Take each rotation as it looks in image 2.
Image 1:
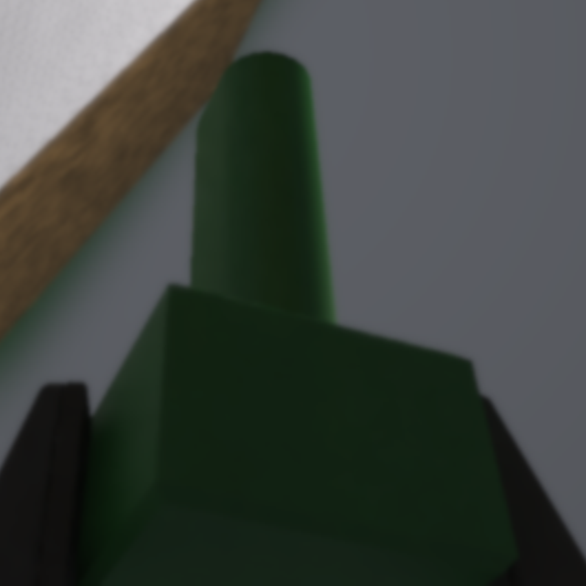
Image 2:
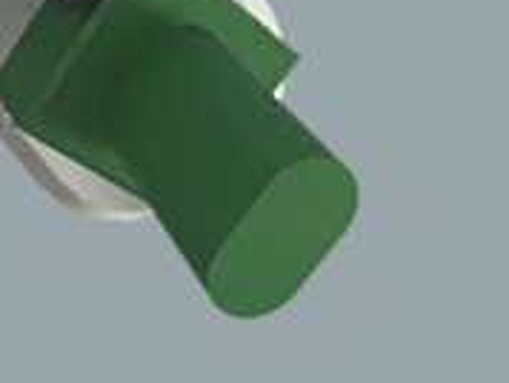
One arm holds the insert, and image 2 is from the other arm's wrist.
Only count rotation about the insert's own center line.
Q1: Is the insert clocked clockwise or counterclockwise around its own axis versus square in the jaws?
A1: counterclockwise
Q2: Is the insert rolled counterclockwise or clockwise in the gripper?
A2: counterclockwise
